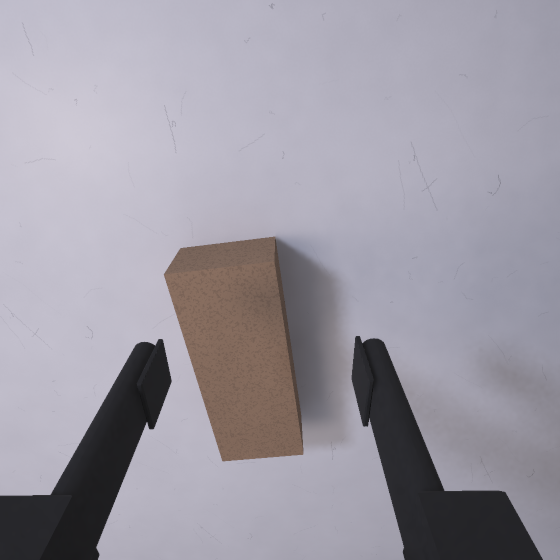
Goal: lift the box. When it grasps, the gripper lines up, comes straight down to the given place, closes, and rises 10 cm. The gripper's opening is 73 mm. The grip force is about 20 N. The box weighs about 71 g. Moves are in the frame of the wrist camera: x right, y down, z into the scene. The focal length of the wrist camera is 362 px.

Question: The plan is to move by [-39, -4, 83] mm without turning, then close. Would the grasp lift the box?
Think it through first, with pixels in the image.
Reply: Open fingertips: [146, 324] and [263, 323]
Their height above the table: 11 mm
Way in: a finger hits the box at [261, 331].
Answer: No
